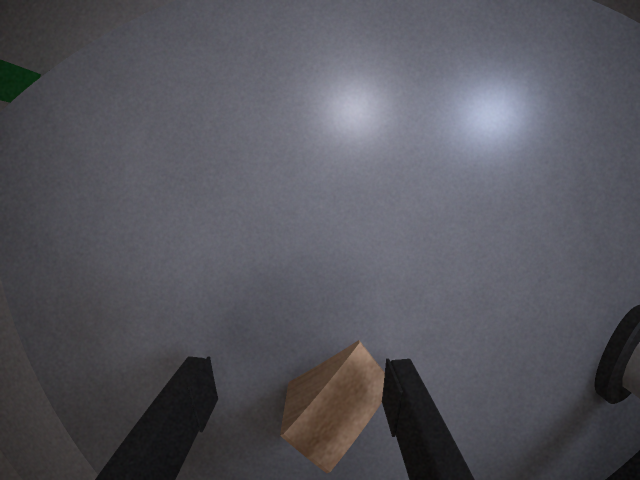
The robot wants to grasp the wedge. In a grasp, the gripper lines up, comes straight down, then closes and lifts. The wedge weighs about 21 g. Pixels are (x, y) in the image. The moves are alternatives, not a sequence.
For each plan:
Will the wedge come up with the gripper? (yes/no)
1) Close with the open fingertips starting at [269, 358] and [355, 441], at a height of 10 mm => yes
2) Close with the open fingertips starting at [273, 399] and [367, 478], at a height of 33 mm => yes
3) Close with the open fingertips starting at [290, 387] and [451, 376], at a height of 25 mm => no
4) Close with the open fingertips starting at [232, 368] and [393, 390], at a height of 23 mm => no
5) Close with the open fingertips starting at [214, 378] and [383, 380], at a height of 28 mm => no
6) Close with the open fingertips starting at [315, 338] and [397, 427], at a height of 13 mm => yes
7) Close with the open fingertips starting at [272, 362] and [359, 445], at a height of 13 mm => yes
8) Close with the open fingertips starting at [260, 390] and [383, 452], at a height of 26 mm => yes
